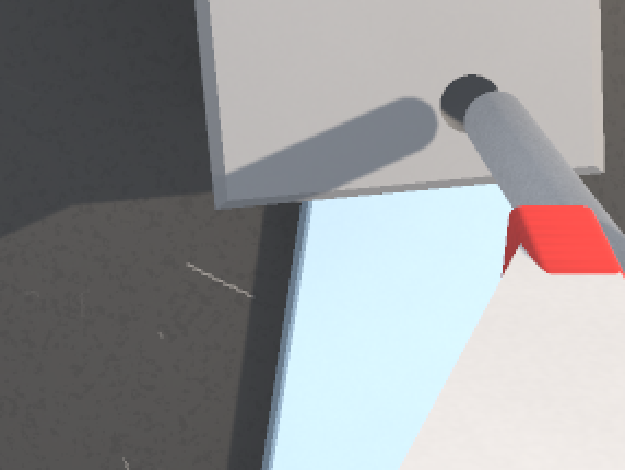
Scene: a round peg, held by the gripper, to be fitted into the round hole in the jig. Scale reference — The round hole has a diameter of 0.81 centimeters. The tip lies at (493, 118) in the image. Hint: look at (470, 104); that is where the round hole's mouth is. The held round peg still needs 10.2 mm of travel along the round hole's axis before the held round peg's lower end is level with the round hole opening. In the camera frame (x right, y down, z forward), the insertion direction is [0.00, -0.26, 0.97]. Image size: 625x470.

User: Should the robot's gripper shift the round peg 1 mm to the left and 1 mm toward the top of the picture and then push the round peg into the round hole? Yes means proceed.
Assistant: No. That move goes the wrong way. Shift the round peg 1 mm to the left and 1 mm toward the bottom of the picture. Then guide it straight in.
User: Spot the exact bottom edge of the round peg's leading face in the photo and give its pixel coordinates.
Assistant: (492, 140)
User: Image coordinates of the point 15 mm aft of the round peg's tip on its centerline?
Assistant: (520, 157)
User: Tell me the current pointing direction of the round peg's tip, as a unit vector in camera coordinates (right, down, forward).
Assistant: [0.00, -0.26, 0.97]
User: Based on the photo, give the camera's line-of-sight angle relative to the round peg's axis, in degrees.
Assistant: 21.3
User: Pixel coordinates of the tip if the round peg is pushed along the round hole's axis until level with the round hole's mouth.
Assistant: (477, 94)
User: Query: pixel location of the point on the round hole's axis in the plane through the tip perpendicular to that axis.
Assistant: (486, 128)
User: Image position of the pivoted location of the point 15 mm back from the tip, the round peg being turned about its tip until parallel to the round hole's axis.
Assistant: (520, 157)
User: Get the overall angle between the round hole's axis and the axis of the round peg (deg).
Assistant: 0.0
